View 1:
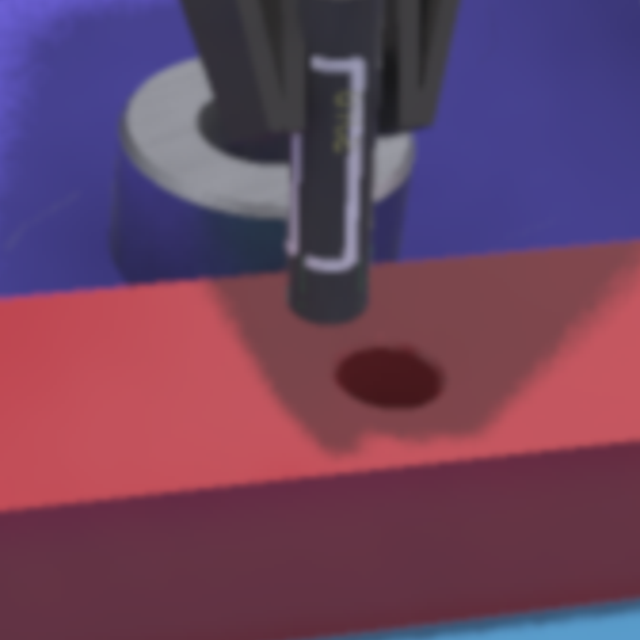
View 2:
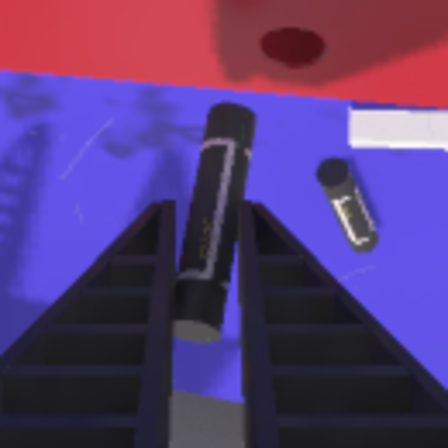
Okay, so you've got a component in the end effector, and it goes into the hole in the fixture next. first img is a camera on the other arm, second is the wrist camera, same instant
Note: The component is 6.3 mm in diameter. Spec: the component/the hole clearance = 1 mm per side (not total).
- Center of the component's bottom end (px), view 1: [327, 300]
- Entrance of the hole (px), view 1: [388, 374]
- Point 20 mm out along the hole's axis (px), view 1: [422, 162]
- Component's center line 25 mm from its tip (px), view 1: [337, 19]
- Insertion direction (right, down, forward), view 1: [-0.07, 0.79, 0.60]
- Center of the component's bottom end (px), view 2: [232, 115]
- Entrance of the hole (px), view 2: [292, 48]
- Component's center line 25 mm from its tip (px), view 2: [198, 301]
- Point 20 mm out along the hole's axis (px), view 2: [285, 187]
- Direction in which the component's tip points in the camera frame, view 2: [0.17, -0.81, 0.56]
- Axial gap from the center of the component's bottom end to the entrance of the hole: 9.5 mm
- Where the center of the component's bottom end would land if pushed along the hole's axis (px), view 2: [237, 53]
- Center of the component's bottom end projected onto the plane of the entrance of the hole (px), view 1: [314, 398]
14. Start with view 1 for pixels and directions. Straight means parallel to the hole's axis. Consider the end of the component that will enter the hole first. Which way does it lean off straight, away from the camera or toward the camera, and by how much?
Away from the camera, 2.3°
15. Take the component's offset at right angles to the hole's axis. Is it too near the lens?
Yes
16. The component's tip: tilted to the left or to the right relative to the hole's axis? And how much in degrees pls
Right, 4.5°
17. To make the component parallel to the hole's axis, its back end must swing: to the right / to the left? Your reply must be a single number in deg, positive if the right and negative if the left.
4.5
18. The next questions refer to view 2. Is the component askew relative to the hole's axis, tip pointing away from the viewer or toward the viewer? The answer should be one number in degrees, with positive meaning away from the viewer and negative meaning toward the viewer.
-0.2
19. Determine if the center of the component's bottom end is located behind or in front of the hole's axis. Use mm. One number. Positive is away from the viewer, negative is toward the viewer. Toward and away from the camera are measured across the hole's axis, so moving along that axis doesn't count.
1.8
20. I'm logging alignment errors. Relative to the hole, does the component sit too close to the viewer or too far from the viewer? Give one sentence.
It sits too far from the viewer.
